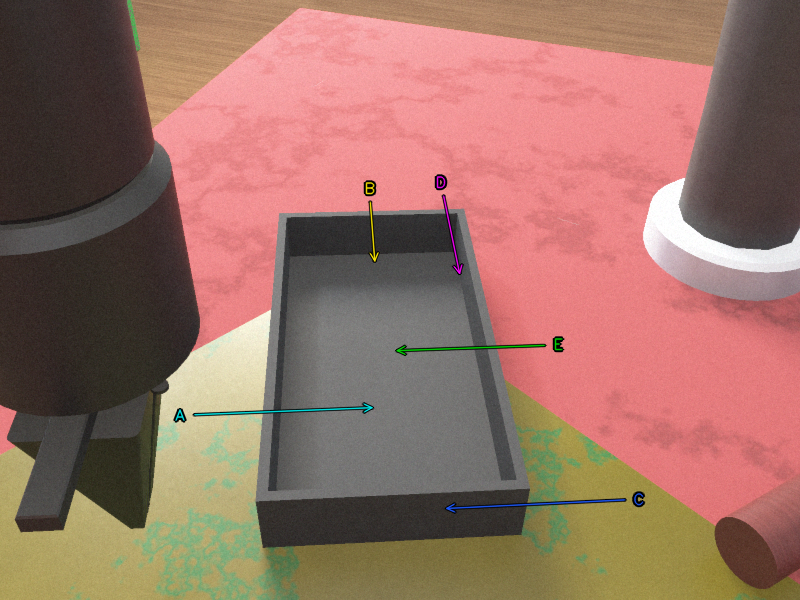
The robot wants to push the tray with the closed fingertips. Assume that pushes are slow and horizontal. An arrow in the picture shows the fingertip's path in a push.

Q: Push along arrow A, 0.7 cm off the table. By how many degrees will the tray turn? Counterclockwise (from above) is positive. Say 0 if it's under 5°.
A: 17
